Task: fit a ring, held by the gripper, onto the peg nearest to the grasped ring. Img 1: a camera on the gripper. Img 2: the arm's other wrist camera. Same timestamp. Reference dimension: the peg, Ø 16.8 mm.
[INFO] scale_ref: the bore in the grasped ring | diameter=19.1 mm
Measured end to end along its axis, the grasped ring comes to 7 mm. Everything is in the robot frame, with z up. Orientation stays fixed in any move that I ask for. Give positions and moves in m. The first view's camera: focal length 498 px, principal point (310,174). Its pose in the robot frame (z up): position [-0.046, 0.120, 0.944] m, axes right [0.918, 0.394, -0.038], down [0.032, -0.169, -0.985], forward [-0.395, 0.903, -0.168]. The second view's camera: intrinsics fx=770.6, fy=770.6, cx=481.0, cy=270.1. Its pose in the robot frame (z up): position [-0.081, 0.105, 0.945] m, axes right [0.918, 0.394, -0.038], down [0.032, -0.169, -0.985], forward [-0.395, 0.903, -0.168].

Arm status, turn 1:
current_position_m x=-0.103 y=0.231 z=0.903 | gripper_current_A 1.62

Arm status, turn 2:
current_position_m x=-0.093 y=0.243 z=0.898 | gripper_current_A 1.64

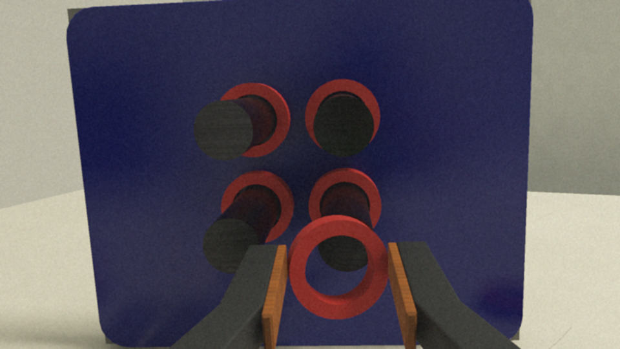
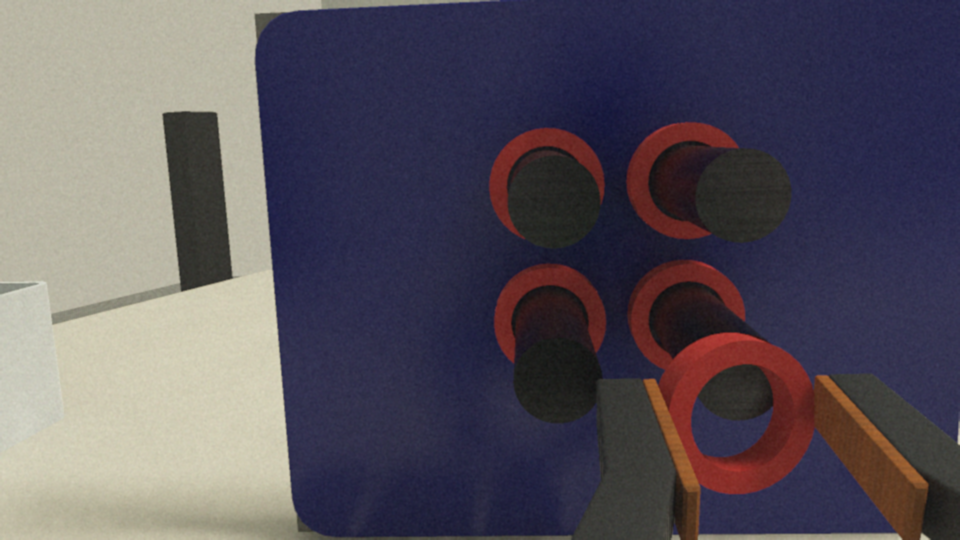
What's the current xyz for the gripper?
x=-0.093 y=0.243 z=0.898

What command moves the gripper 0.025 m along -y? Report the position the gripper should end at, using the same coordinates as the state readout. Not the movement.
x=-0.093 y=0.218 z=0.898
